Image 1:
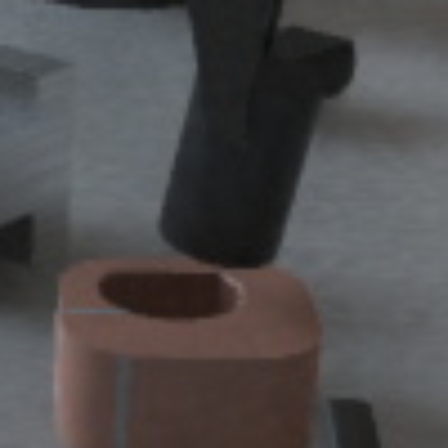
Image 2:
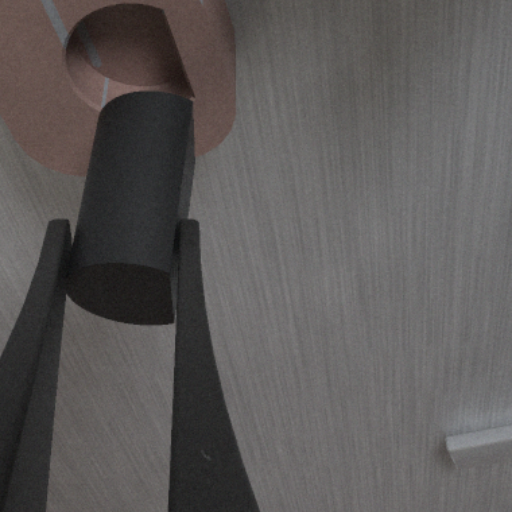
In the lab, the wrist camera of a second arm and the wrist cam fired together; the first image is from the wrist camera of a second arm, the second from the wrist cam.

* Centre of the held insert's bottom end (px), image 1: x=218, y=237
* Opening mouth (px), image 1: x=171, y=290
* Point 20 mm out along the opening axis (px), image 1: x=179, y=173
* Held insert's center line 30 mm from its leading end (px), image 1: x=264, y=69
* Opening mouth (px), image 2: x=135, y=65
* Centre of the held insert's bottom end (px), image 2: x=159, y=130
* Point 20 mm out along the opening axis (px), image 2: x=125, y=150
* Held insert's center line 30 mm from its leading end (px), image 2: x=133, y=295
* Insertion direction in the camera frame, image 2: [0.02, -0.76, 0.65]
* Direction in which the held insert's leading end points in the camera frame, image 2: [0.10, -0.86, 0.50]
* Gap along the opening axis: 8.5 mm
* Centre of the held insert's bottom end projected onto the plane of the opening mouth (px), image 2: x=161, y=96
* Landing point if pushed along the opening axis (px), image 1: x=214, y=285
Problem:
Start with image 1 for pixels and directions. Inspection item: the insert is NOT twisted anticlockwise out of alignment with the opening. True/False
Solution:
True
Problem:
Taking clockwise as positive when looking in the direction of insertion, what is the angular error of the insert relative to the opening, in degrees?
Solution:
15°
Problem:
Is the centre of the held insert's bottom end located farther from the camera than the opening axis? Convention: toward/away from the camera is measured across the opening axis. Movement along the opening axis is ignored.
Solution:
Yes
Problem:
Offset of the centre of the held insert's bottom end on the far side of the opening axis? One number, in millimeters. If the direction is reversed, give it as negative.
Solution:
3.1
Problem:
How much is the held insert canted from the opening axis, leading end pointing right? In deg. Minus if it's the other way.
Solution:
-10
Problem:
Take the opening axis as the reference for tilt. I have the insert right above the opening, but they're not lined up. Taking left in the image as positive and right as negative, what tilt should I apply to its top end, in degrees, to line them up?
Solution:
10°
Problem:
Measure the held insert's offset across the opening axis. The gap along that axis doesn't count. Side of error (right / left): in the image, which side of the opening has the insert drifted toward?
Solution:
Right
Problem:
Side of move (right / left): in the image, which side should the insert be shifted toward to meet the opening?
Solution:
Left
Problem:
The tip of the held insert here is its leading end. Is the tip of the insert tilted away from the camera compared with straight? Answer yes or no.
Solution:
yes
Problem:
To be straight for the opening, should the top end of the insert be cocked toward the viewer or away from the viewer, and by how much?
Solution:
Away from the viewer, 6°
